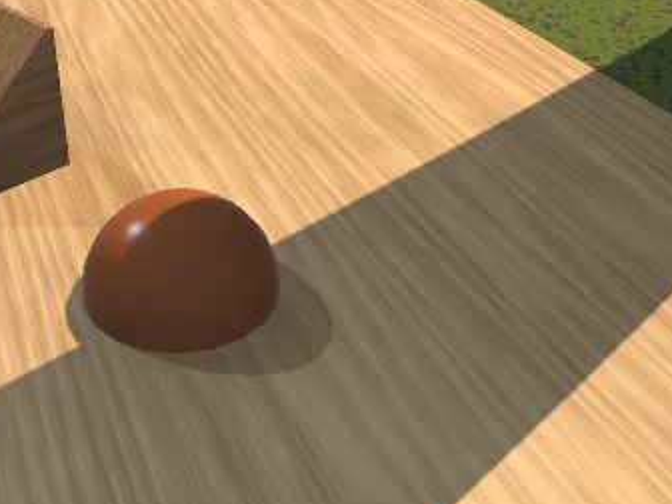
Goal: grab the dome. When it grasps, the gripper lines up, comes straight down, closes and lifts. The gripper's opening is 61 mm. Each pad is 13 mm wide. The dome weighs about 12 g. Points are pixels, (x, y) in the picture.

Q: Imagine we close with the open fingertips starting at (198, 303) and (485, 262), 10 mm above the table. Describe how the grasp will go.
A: A finger hits the dome on the way in.
